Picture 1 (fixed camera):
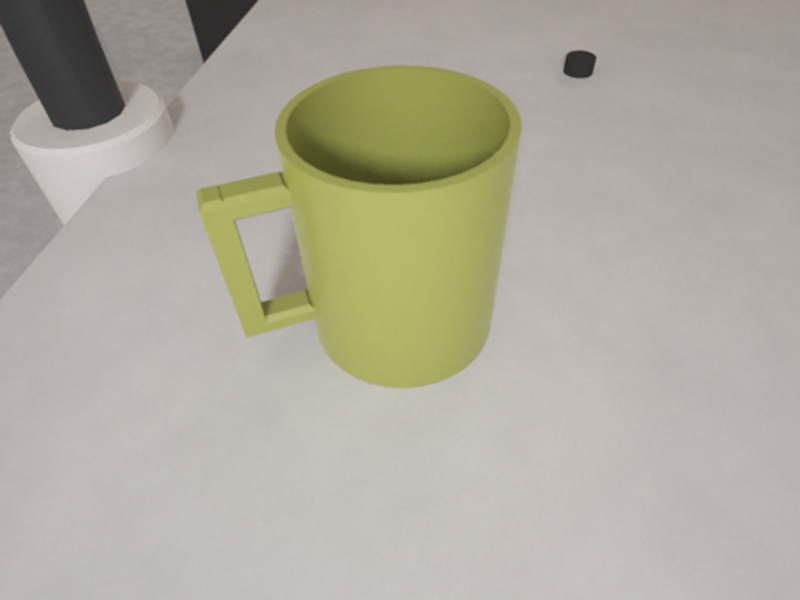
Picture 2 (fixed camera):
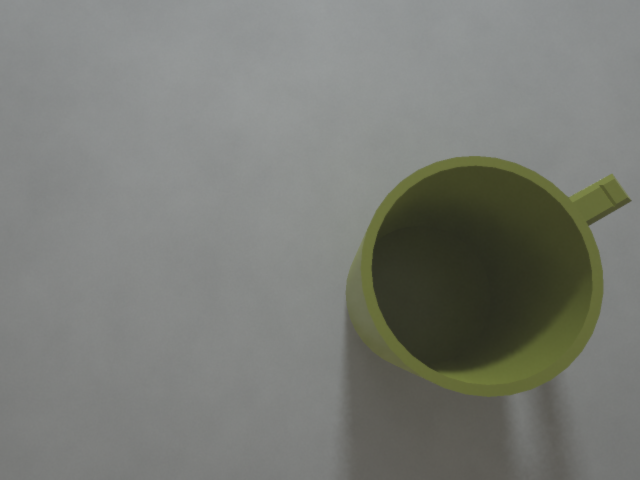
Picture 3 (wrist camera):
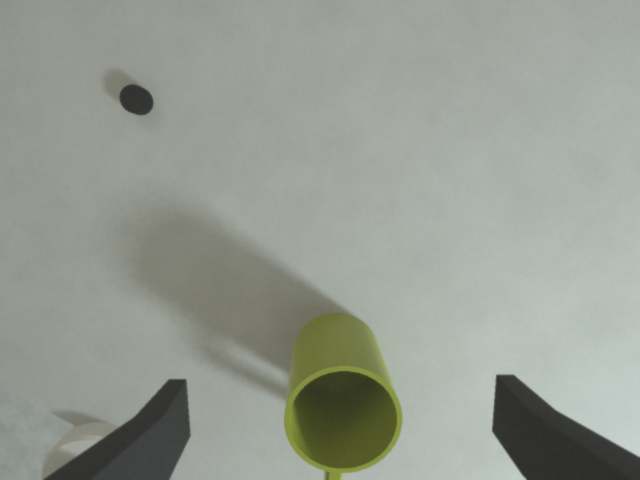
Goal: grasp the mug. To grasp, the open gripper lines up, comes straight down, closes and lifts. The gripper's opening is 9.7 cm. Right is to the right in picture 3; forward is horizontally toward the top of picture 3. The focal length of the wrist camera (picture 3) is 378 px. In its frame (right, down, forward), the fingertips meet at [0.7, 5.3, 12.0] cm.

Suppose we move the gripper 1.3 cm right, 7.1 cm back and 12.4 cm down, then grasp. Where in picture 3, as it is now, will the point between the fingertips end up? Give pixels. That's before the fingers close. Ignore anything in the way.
[347, 391]

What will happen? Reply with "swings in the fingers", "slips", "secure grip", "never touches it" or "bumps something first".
secure grip

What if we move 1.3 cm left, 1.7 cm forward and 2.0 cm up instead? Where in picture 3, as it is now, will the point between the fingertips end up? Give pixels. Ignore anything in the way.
[296, 393]

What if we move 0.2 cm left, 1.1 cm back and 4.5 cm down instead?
[330, 367]

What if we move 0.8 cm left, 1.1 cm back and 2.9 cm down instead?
[317, 388]

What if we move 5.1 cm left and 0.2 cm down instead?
[182, 403]

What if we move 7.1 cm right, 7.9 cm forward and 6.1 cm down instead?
[494, 160]

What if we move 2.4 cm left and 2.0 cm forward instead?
[263, 346]
